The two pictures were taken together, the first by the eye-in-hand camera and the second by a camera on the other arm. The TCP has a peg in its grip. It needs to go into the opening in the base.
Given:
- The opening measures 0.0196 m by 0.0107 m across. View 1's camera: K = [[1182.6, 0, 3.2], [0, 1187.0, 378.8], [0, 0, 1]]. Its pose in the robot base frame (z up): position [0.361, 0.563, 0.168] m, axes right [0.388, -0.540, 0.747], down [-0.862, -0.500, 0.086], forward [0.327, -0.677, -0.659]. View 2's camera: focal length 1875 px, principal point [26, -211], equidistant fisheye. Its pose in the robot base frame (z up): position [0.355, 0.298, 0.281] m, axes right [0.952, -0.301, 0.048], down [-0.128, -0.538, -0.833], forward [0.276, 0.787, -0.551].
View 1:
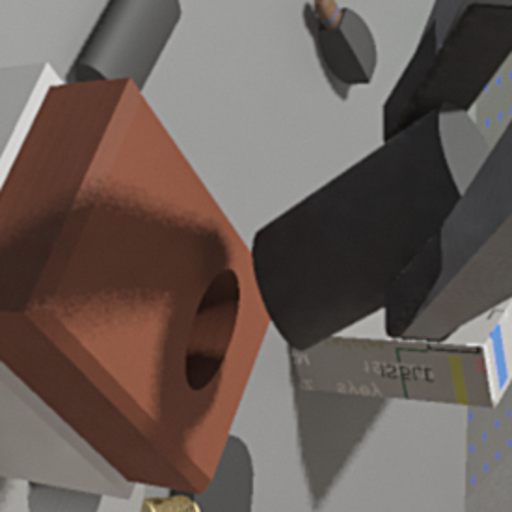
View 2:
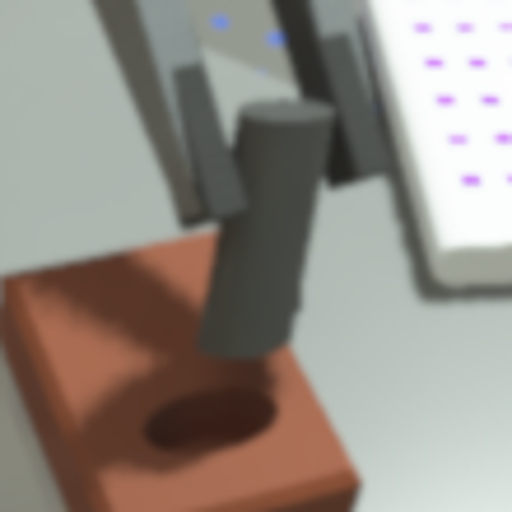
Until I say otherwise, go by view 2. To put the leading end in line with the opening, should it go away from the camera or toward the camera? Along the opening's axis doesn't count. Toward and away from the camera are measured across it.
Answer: toward
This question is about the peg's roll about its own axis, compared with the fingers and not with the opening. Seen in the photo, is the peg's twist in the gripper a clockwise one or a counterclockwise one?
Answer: It's a counterclockwise twist.
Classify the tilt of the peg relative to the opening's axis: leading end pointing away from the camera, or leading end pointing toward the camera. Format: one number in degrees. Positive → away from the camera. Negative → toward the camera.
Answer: -30
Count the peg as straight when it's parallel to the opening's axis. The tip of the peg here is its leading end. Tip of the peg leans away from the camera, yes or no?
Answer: No
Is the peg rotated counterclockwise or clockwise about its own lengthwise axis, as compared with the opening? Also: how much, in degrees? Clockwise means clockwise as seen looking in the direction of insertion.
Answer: counterclockwise, 29°
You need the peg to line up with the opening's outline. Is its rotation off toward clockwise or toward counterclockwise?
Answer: It's off toward counterclockwise.
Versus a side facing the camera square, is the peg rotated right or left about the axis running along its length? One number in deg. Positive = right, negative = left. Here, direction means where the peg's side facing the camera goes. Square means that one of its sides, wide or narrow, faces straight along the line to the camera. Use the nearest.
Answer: -31
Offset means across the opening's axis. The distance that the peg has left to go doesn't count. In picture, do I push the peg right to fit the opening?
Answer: No
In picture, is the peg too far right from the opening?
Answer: Yes
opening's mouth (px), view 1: [213, 329]
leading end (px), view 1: [282, 288]
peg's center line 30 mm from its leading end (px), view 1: [459, 180]
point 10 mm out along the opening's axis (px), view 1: [275, 333]
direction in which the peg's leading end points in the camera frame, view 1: [-0.50, 0.36, 0.79]
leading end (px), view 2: [245, 341]
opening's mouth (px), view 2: [211, 420]
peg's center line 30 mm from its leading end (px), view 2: [283, 126]
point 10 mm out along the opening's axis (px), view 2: [220, 375]
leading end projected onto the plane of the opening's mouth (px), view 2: [234, 391]
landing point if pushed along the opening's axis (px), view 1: [213, 285]
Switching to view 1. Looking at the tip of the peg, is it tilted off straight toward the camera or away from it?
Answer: Away
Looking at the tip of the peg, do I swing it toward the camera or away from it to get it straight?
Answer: Toward
